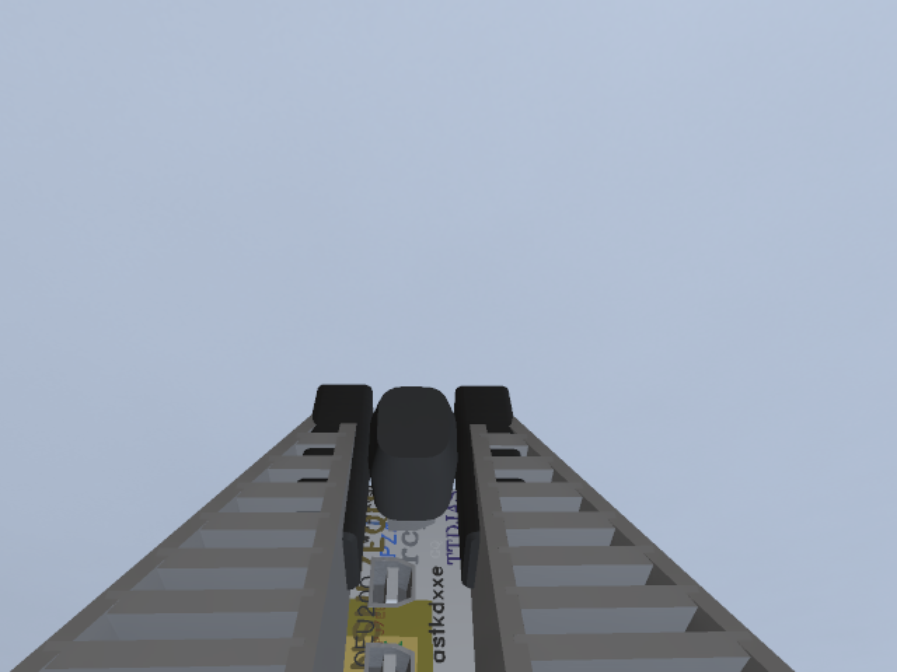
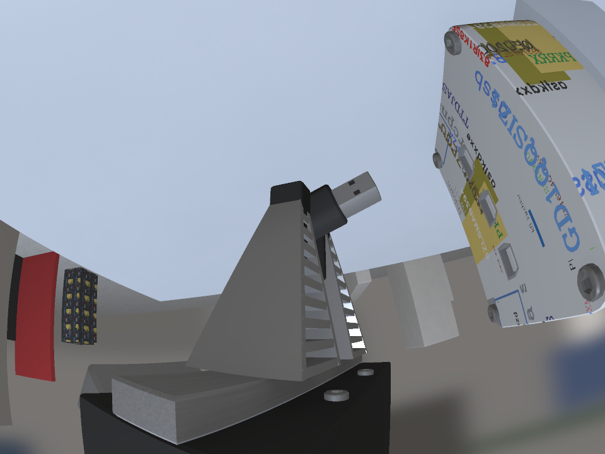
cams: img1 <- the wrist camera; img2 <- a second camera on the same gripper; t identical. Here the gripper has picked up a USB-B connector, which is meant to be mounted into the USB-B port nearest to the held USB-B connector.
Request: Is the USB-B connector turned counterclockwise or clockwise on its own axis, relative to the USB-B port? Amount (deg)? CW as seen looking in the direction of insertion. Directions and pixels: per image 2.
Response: 0°
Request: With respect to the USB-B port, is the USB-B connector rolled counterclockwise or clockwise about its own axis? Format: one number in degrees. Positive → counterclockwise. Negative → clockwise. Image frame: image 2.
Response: 0
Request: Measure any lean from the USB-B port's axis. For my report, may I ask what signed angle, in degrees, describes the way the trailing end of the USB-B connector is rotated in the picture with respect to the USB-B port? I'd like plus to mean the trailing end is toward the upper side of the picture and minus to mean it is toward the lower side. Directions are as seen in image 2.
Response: -12°
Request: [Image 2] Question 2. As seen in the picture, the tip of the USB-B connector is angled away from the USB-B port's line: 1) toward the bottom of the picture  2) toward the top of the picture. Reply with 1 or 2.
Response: 2
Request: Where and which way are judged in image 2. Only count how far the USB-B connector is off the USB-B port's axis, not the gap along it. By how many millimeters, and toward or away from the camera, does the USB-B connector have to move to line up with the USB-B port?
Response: 0.7 mm away from the camera.
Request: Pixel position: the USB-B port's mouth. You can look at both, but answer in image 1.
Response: (392, 581)
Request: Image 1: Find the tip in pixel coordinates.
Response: (412, 506)
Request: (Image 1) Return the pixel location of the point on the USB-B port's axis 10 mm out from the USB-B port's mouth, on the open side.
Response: (396, 560)
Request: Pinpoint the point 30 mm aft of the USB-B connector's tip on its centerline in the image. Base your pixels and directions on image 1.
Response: (413, 427)
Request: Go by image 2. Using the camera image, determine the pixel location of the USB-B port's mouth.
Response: (466, 161)
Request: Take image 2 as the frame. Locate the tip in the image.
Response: (374, 184)
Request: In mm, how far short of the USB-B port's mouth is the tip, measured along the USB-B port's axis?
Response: 30.2 mm
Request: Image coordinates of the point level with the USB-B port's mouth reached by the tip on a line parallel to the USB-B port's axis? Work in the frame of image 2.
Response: (466, 158)
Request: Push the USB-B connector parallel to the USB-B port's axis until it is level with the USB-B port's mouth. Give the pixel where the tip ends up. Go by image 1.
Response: (397, 580)
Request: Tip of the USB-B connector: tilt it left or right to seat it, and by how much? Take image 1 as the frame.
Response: Left by 3°
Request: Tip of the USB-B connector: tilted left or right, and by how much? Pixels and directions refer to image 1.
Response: Right by 3°
